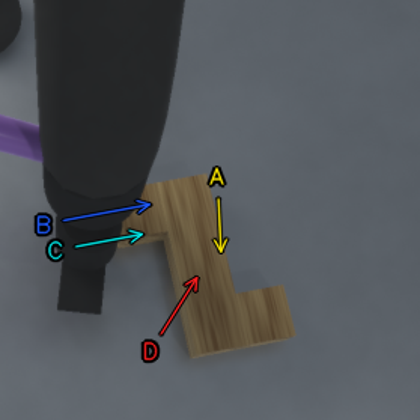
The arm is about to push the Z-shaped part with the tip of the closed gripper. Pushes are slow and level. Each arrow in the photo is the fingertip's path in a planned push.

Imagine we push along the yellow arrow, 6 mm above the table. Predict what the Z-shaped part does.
It slides along with almost no turn.
